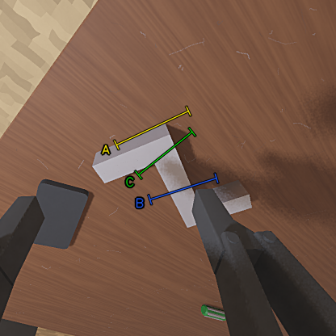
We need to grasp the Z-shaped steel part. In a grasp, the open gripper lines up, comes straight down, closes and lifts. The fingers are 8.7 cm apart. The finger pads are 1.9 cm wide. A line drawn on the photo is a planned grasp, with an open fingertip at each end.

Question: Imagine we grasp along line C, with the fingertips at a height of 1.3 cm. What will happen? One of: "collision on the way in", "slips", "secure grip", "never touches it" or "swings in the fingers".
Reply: swings in the fingers
